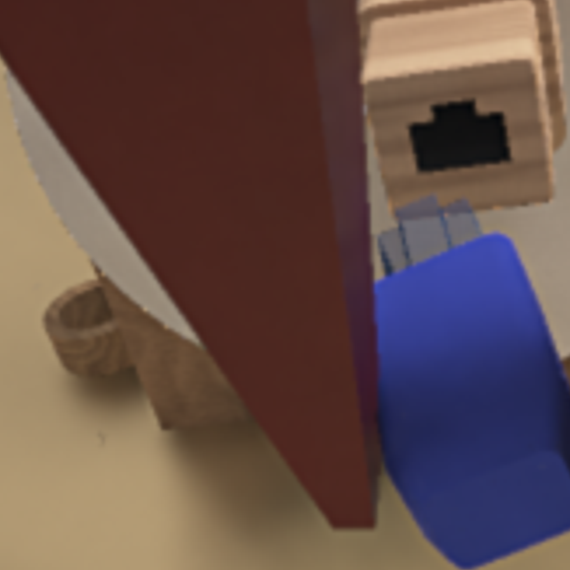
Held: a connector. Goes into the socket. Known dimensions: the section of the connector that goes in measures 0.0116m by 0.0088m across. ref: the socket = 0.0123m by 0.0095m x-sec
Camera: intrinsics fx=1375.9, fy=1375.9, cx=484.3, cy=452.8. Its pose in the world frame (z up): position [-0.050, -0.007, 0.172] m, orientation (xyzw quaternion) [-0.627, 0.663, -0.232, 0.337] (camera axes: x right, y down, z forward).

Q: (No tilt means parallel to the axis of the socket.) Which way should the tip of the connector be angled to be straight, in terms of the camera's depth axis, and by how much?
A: Toward the camera, 3°
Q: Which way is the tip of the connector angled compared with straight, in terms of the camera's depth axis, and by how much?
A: Away from the camera, 3°
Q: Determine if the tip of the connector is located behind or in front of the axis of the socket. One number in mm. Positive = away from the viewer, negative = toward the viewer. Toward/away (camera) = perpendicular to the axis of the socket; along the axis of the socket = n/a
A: 3
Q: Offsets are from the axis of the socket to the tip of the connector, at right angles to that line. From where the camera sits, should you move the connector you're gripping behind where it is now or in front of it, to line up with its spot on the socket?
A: In front
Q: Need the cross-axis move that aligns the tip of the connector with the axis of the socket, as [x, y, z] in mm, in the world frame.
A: [0.0, -3.4, 2.3]
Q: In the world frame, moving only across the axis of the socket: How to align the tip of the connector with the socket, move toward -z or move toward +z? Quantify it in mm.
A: +z, 2 mm
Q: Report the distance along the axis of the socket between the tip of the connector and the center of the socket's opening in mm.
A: 17 mm
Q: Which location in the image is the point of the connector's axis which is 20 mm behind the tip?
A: (457, 332)
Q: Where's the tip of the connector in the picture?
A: (431, 237)
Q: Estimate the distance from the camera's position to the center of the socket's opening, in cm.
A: 17.9 cm
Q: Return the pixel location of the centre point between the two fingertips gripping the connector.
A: (484, 484)
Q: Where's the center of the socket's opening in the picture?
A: (460, 143)
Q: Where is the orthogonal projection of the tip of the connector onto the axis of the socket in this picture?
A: (456, 217)
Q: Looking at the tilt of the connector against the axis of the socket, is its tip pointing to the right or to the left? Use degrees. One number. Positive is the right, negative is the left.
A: -10
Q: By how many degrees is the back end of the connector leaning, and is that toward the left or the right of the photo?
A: 10°, toward the right.
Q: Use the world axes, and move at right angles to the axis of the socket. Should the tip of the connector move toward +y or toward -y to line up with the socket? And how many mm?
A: -y, 3 mm
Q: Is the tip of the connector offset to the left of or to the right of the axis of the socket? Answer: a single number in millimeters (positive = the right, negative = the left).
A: -3
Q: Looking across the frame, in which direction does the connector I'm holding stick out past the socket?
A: To the left.
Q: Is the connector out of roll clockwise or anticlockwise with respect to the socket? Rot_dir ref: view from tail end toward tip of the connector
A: Anticlockwise
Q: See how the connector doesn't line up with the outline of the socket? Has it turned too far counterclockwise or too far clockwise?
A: counterclockwise
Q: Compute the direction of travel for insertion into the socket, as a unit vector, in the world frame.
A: [1.00, 0.00, 0.00]
